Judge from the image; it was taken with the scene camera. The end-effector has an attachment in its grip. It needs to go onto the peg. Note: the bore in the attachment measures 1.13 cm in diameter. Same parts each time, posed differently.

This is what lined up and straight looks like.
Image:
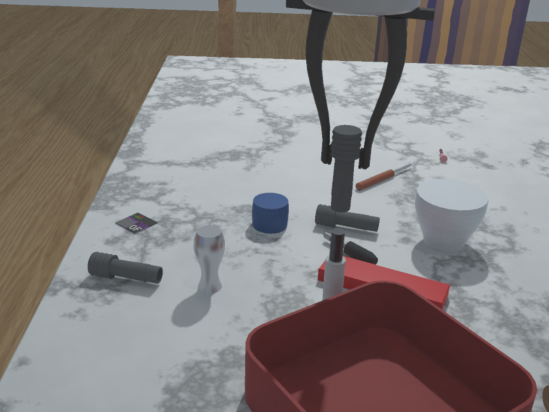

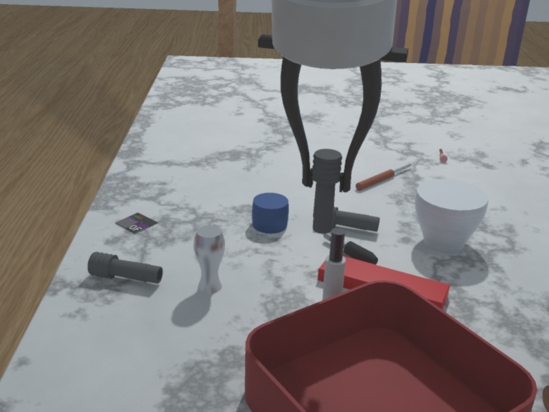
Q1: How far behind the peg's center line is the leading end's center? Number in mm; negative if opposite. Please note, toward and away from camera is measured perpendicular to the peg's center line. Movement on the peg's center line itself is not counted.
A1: 0.8

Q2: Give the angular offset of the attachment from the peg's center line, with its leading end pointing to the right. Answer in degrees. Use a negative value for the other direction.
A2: 0

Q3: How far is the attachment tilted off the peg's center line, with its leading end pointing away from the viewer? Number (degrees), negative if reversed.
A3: 0

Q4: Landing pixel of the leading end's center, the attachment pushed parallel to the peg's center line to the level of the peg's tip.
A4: (322, 229)

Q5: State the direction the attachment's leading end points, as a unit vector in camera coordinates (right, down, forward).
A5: [-0.03, 0.88, 0.47]

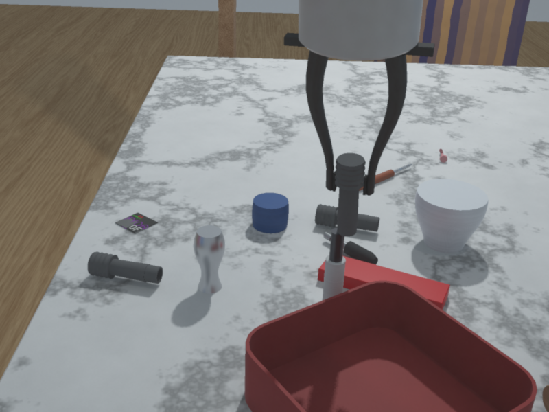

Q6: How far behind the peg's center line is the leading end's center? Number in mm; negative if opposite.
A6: -0.1

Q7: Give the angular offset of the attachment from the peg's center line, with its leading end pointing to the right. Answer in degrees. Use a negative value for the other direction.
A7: 2

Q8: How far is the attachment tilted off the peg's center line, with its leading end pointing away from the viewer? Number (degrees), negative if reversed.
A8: 6

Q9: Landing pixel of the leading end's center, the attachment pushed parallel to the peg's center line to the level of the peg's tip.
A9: (346, 232)

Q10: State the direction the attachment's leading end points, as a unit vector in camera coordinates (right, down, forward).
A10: [0.02, 0.83, 0.56]

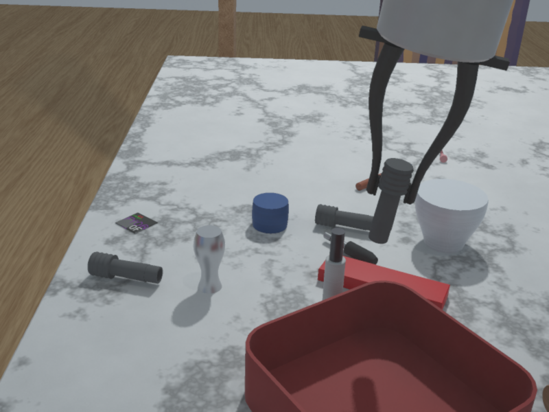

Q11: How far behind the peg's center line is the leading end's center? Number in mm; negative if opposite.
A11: -6.9

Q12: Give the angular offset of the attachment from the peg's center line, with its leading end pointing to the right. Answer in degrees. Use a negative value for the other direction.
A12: -8

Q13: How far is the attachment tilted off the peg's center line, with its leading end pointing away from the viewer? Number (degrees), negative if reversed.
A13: 0

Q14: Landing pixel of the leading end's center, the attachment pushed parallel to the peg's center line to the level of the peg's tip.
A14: (377, 240)

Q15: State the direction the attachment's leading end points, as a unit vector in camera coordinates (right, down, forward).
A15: [-0.16, 0.86, 0.49]

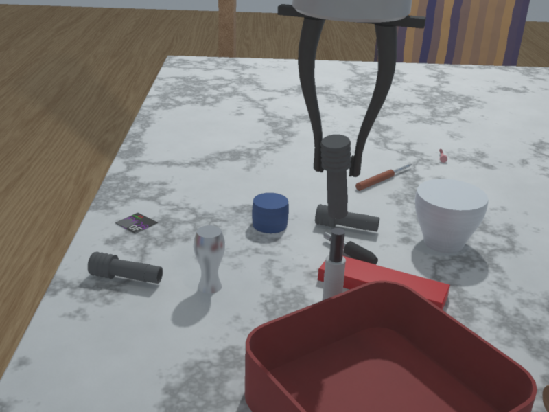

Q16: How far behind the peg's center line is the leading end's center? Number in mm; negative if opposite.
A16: 0.2

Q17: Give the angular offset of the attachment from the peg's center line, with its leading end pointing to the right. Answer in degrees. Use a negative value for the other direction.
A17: 6

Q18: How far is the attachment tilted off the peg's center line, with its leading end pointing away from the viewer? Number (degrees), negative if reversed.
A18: 8

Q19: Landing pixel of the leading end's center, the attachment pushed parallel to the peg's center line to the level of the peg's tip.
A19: (336, 230)

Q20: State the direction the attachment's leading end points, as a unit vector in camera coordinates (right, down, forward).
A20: [0.08, 0.81, 0.57]

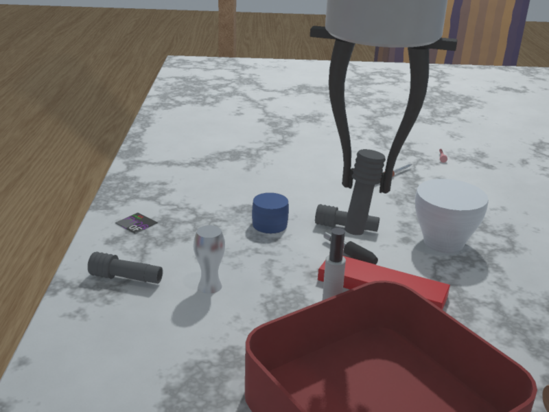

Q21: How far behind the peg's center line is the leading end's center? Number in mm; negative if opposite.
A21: -0.8

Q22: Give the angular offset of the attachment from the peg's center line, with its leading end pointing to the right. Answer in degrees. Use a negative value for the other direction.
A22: -6

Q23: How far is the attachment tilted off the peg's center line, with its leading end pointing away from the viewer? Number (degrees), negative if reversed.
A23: -4

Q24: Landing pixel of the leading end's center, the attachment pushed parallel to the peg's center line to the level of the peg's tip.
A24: (353, 233)

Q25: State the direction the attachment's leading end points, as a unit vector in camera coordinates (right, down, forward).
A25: [-0.15, 0.90, 0.41]

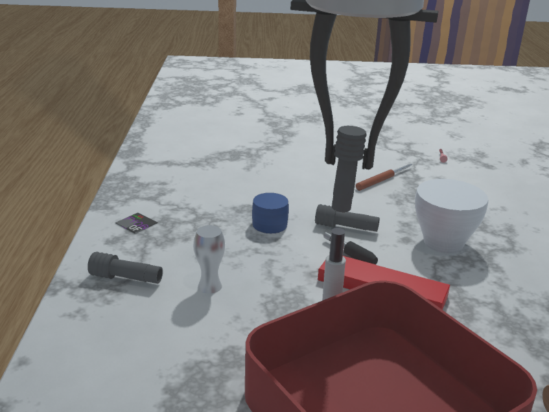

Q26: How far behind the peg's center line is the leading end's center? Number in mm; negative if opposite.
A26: 4.2

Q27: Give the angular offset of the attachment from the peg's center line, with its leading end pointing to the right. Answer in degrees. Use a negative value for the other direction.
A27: -3

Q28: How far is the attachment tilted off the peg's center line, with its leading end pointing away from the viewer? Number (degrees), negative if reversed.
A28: -1

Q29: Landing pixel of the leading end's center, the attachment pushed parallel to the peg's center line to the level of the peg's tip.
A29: (339, 228)

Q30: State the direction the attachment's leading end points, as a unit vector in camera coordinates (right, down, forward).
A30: [-0.08, 0.88, 0.46]

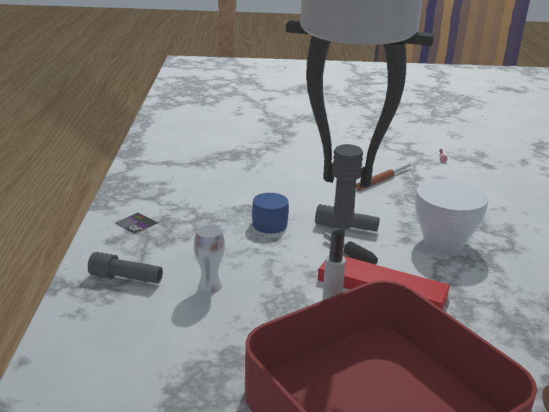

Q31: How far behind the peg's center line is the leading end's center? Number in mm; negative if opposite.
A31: 1.6

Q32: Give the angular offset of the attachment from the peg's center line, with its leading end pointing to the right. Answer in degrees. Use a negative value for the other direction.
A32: 1

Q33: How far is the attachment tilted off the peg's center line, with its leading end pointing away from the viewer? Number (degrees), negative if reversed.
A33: 3

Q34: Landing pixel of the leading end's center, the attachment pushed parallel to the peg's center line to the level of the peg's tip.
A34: (342, 230)

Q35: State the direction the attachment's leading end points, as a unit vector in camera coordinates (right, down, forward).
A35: [-0.01, 0.86, 0.51]
